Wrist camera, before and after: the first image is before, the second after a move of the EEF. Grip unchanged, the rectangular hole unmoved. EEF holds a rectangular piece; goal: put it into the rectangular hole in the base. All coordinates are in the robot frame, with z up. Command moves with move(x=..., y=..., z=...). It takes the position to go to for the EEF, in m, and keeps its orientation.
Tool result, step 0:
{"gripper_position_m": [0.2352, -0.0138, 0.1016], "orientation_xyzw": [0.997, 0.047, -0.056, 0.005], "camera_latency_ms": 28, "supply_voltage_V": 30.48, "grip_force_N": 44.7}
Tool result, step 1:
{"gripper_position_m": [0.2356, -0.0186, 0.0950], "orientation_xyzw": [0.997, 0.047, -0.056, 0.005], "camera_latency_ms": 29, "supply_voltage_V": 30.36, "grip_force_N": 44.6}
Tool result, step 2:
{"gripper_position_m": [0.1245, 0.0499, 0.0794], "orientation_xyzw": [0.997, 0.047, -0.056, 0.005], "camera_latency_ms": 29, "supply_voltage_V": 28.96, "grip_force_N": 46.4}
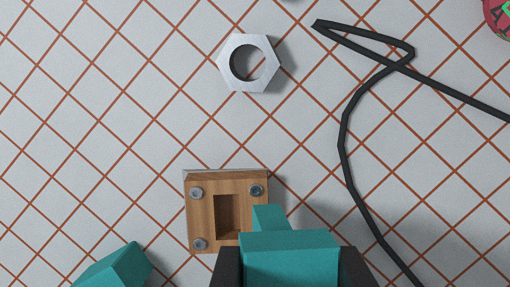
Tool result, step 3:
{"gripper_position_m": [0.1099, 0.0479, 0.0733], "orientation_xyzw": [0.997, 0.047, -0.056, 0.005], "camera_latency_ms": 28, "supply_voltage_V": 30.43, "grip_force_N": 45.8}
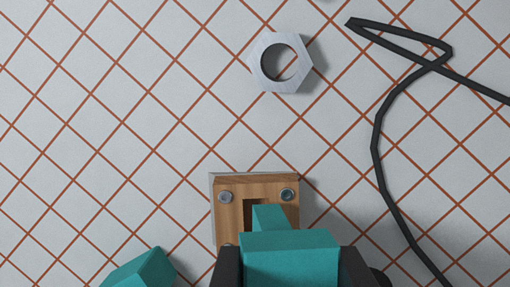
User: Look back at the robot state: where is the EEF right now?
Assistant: [0.1099, 0.0479, 0.0733]

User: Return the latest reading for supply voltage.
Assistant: 30.43 V

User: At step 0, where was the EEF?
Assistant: [0.2352, -0.0138, 0.1016]

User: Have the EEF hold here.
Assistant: move(x=0.1099, y=0.0479, z=0.0733)
